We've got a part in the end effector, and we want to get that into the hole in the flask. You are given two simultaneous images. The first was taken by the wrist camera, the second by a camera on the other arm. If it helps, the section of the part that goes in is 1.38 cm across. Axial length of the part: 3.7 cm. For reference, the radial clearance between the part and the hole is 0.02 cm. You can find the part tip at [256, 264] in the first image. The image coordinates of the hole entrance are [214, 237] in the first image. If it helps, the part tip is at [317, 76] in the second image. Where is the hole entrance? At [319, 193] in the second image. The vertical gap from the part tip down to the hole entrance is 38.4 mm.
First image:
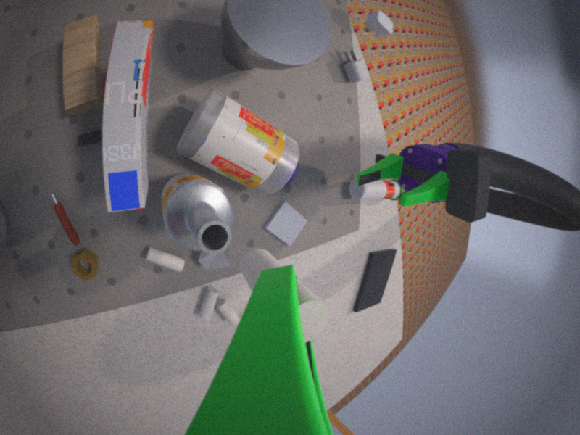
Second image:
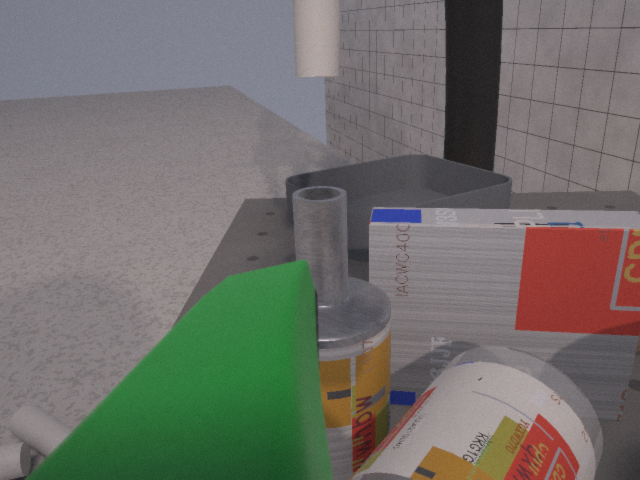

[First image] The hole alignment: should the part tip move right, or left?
Left
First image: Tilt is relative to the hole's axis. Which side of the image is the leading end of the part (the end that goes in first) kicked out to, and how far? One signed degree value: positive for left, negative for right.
-5.5°
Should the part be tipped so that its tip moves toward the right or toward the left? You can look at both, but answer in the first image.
Its tip should move toward the left.
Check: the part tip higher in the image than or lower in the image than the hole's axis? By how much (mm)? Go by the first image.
Higher, 2 mm
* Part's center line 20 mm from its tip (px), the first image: [277, 291]
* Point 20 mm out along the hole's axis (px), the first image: [226, 252]
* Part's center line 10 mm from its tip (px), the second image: [317, 41]
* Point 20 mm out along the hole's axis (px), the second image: [317, 134]
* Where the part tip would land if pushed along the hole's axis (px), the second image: [321, 199]
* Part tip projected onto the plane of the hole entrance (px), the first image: [226, 232]
